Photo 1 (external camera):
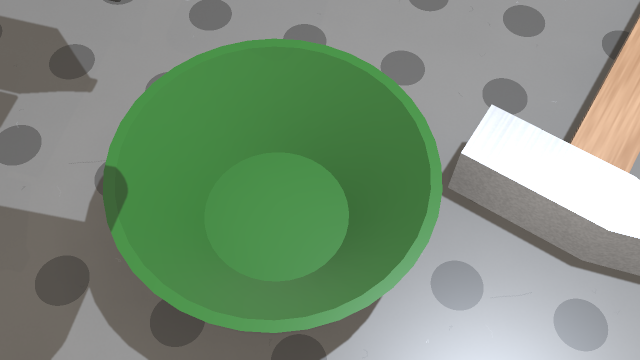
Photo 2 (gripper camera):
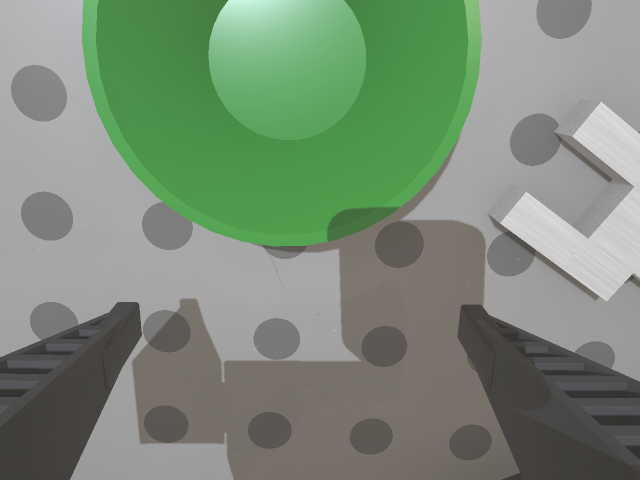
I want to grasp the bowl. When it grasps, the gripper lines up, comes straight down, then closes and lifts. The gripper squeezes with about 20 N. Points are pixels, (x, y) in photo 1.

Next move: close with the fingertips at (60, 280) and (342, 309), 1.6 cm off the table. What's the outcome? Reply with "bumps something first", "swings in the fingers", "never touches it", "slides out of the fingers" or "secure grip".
bumps something first
